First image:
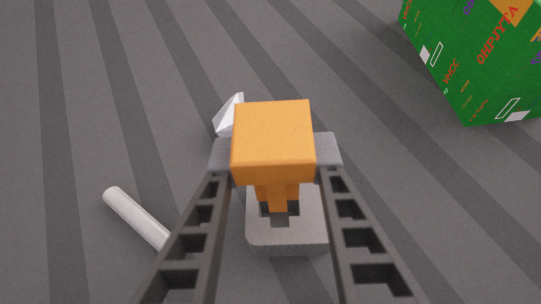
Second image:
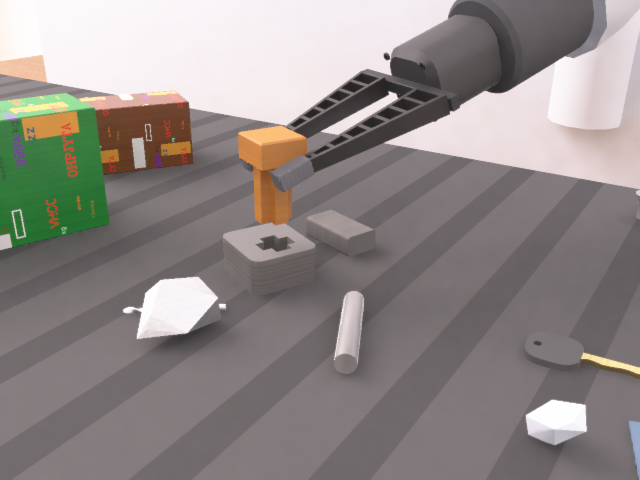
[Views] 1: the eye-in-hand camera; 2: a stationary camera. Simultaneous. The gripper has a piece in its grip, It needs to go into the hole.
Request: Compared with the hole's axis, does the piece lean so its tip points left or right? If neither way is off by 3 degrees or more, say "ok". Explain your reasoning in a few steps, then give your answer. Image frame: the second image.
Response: Tip at [273, 218]
30 mm back along its center line: [272, 168]
If it were straight, that would be at [272, 168]
The difference has a component of 0.0 px right
At about 1.81 px/mm, that's 0.0 / 1.81 = 0.0 mm
Its tail end leans asin(0.0 / 30) = 0° that way
So: ok
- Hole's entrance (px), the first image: [278, 207]
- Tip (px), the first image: [277, 192]
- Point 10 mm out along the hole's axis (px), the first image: [278, 199]
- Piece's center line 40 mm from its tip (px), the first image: [273, 144]
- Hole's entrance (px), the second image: [275, 243]
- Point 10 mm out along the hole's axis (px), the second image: [275, 227]
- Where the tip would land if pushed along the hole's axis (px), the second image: [274, 243]
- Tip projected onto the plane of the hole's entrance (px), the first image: [279, 206]
